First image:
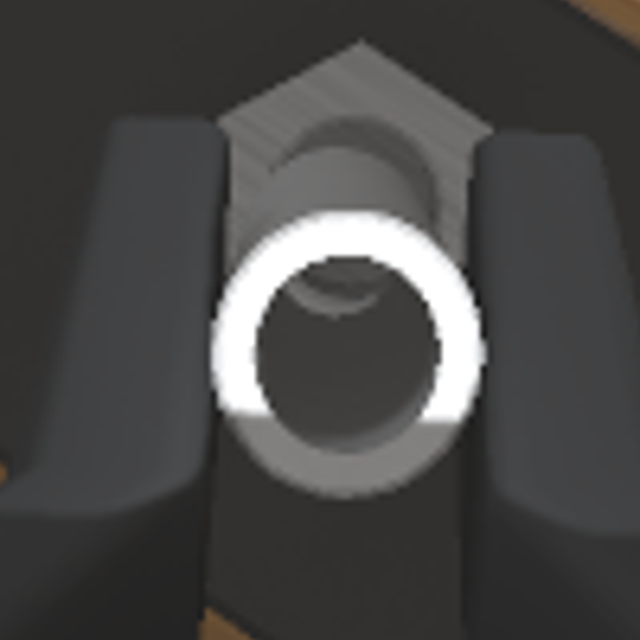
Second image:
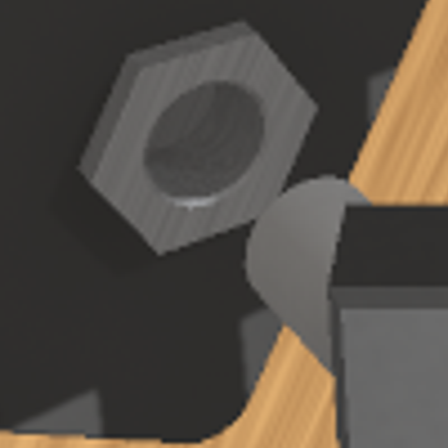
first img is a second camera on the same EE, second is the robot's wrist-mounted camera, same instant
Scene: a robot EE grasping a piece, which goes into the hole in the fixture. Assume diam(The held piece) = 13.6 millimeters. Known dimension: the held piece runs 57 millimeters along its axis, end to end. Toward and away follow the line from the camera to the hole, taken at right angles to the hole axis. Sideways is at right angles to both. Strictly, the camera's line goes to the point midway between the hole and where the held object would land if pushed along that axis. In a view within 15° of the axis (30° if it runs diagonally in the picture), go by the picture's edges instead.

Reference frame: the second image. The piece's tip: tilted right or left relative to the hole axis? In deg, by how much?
0°
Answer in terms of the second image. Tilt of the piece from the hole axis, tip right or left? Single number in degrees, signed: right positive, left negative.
0
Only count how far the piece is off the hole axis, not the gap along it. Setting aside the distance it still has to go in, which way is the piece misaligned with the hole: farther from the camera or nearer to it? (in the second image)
Nearer
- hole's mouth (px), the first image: (353, 210)
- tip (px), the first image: (335, 246)
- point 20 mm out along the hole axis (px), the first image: (358, 232)
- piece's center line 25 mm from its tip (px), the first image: (339, 283)
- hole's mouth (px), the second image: (208, 144)
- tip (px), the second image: (308, 240)
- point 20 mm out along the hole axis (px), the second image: (293, 231)
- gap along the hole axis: 24.6 mm
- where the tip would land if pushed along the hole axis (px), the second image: (202, 132)
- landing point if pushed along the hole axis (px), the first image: (332, 218)
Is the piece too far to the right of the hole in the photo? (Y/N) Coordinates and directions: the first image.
N
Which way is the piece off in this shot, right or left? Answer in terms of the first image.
It's off to the left.
